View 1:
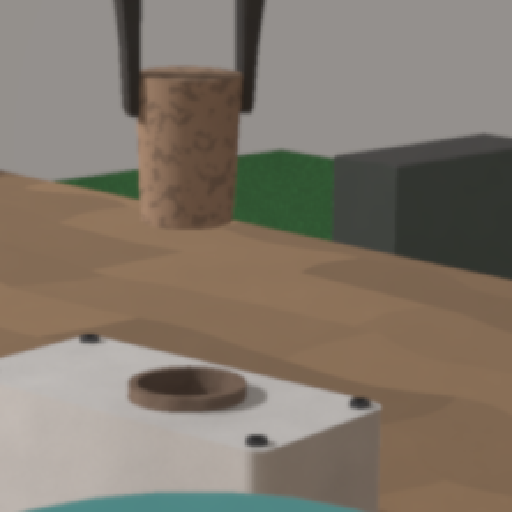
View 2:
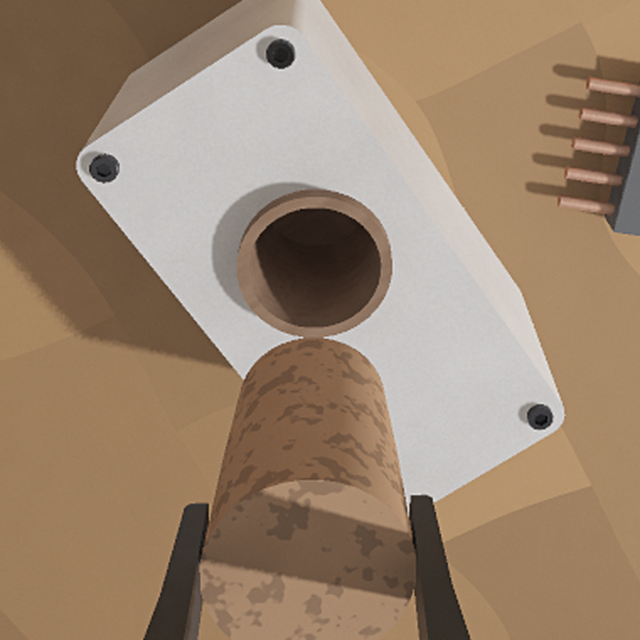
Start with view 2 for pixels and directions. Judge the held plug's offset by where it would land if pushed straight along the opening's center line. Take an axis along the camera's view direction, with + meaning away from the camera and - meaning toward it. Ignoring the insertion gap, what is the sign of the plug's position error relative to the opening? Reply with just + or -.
+
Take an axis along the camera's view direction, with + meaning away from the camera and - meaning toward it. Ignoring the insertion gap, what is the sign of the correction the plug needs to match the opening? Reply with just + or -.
-
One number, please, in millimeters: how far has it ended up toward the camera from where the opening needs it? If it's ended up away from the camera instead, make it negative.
-2.0 mm
